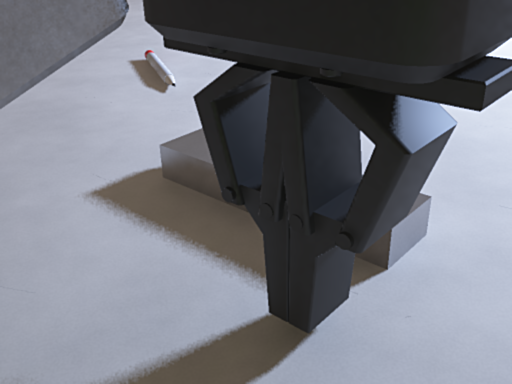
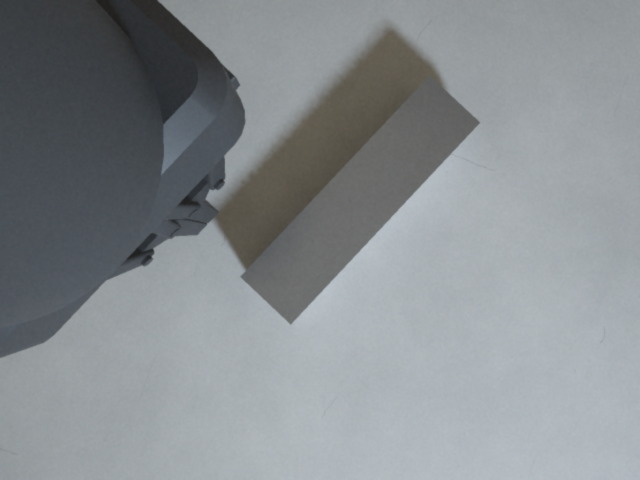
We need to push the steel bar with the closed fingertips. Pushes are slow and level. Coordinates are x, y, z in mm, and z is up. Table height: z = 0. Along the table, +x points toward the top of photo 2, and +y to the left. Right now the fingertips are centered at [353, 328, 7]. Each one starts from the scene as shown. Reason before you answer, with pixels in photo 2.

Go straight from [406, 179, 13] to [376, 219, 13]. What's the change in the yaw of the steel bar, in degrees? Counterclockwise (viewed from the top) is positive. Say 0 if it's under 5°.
Center of mass: [358, 201]
Path: [504, 94] to [418, 157]
The line of the push goes through the center of mass.
That leaves almost no lever to turn it.
Answer: 0

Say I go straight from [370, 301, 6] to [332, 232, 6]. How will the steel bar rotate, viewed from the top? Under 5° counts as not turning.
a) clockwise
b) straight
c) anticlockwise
Center of mass: [358, 201]
Path: [248, 173] to [389, 250]
Looking along the push, its line passes 13 mm right of the center of mass.
Pushing on the right turns it counterclockwise.
Answer: c

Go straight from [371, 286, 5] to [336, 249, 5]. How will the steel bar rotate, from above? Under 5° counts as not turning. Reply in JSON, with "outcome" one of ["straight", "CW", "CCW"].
Center of mass: [358, 201]
Path: [279, 170] to [355, 241]
Looking along the push, its line passes 15 mm right of the center of mass.
Pushing on the right turns it counterclockwise.
Answer: {"outcome": "CCW"}

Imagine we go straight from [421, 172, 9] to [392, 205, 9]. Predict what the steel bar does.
Center of mass: [358, 201]
Path: [514, 66] to [445, 126]
The line of the push goes through the center of mass.
That leaves almost no lever to turn it.
Answer: It slides along with almost no turn.

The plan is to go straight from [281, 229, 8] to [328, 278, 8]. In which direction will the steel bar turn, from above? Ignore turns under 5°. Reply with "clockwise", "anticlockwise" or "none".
Center of mass: [358, 201]
Path: [398, 356] to [294, 258]
Looking along the push, its line passes 41 mm left of the center of mass.
Pushing on the left turns it clockwise.
Answer: clockwise
